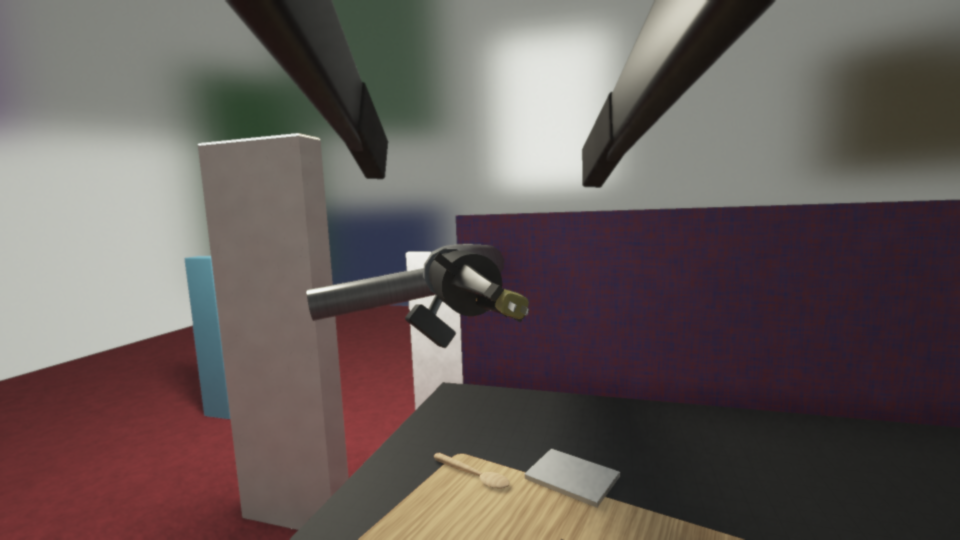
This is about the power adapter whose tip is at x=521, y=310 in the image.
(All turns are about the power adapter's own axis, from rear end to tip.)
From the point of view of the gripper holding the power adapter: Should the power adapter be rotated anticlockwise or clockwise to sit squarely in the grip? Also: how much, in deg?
Anticlockwise, 21°
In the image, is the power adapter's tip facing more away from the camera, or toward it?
Toward
